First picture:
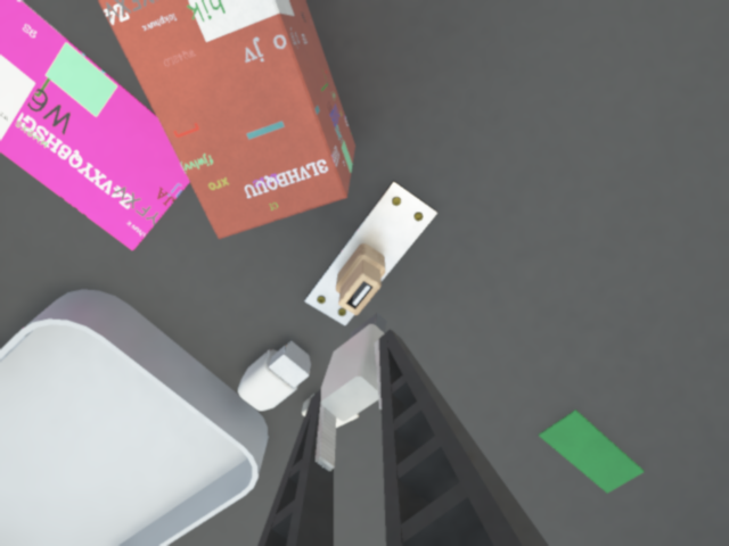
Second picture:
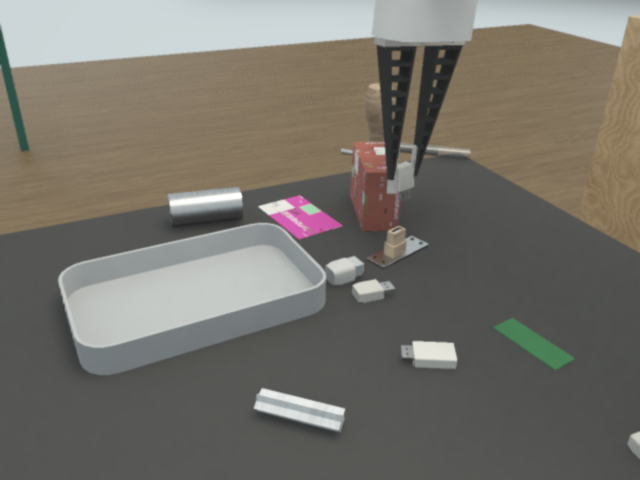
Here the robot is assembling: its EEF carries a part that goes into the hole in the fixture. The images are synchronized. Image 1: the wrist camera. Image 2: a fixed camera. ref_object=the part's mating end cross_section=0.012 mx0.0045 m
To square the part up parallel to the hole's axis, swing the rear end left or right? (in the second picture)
right

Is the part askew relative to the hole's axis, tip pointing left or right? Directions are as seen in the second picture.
right

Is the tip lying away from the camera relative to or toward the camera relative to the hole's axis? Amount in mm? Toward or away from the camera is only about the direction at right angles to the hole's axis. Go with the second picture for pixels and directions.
away, 4.7 mm

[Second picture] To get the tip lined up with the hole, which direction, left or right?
left

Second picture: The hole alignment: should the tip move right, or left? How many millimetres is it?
left, 4.2 mm

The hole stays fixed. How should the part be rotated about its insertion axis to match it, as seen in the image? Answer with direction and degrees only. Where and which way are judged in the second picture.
counterclockwise 10 degrees

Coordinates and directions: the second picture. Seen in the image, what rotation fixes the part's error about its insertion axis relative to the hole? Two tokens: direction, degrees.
anticlockwise 10
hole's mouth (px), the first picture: (359, 295)
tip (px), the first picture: (369, 326)
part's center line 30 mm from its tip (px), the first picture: (353, 387)
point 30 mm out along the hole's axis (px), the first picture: (357, 339)
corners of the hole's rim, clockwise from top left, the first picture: (363, 280), (373, 287), (355, 309), (345, 303)
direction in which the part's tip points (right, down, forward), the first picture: [0.15, -0.46, 0.88]
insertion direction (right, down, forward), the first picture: [0.02, -0.45, 0.89]
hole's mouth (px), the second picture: (396, 229)
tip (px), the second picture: (404, 199)
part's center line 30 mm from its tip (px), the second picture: (402, 169)
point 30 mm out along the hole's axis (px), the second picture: (399, 201)
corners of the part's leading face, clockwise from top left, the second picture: (397, 200), (407, 196), (410, 198), (400, 202)
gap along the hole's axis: 30.0 mm
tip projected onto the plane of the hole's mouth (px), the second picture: (401, 227)
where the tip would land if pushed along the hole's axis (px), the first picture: (369, 283)

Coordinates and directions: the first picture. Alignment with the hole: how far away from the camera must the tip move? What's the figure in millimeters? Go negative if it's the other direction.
5.1
